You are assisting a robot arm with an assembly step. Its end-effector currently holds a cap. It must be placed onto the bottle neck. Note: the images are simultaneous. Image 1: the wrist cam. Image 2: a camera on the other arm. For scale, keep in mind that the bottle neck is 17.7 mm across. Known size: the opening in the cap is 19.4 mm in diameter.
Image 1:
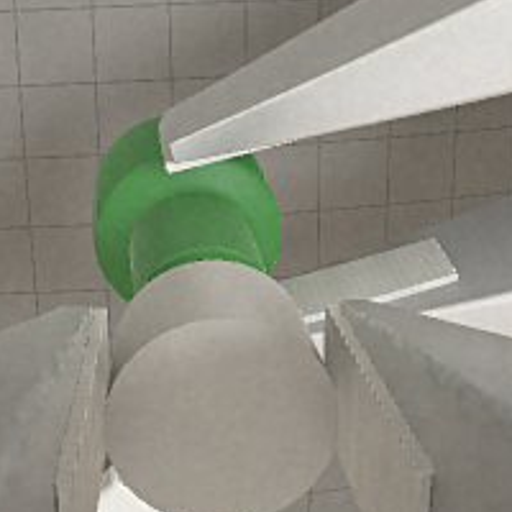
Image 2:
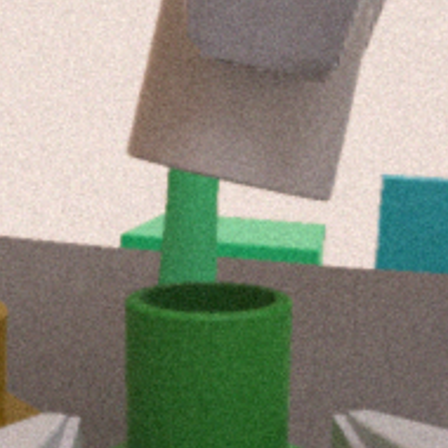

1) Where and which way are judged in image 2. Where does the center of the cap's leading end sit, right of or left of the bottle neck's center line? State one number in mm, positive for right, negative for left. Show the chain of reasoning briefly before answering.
Leading end at (227, 177), bottle neck at (208, 297)
Gap along the axis ≈ 12.6 mm
Pushed straight on, it lands at (226, 296)
Its miss has a component of 18.2 px right
Scale that way ≈ 9.45 px/mm
Offset = 18.2 / 9.45 = 1.9 mm
So: 1.9
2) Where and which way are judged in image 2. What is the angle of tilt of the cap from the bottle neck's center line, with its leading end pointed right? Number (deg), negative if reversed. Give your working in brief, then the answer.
Leading end at (227, 177)
10 mm back along its center line: (249, 84)
If it were straight, that would be at (228, 81)
The difference has a component of 21.2 px right
At about 9.57 px/mm, that's 21.2 / 9.57 = 2.2 mm
Its back end leans asin(2.2 / 10) = 13° that way, so its leading end points left
So: -13
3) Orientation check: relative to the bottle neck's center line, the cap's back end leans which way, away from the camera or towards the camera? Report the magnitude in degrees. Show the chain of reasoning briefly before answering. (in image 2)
If it were straight, the cap would be seen about 86° from end-on
It's seen about 88° from end-on
Its back end leans 88 - 86 = 2° away from the camera, so its leading end points towards the camera
So: Away, 2°
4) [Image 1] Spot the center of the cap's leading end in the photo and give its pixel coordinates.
(211, 351)
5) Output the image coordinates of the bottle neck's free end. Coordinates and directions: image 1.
(206, 309)
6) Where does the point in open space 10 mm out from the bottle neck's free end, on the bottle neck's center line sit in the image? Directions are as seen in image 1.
(216, 351)
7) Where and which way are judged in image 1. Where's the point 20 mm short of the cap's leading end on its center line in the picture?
(221, 424)
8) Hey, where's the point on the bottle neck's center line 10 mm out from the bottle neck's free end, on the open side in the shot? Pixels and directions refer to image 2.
(209, 203)
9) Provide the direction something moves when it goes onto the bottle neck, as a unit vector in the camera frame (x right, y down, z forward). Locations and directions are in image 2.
[0.00, 1.00, 0.04]
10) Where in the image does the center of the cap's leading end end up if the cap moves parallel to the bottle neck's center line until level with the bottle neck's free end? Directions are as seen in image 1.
(199, 297)
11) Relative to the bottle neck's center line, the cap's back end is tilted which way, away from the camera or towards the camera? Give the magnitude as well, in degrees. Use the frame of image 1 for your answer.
Towards, 13°
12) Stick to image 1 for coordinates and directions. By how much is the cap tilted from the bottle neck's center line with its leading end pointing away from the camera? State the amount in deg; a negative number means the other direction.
13
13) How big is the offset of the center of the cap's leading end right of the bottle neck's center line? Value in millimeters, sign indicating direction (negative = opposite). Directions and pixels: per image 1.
-0.5
